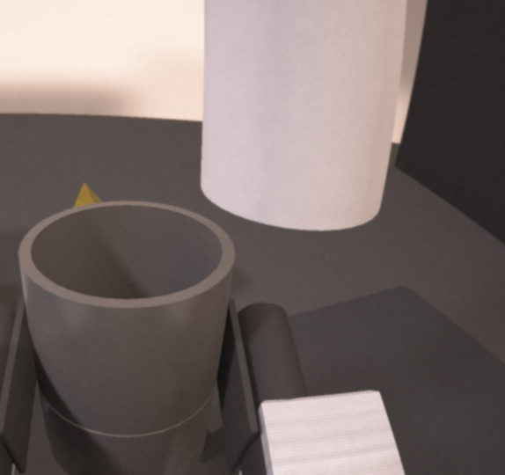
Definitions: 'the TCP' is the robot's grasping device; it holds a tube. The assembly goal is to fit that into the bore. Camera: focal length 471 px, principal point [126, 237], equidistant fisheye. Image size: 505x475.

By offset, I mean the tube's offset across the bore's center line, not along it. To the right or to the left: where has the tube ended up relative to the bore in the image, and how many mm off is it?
To the right, 28 mm
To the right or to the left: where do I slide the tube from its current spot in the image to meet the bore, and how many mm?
To the left, 28 mm
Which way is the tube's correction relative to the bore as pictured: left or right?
Left
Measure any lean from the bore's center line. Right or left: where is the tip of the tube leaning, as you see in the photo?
right
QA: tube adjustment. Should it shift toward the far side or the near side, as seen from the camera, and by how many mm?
Near side, 7 mm
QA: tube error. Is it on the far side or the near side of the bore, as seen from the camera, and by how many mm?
Far side, 7 mm
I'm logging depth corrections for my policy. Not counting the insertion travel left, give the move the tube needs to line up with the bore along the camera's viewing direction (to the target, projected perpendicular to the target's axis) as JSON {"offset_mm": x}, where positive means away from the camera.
{"offset_mm": -7}
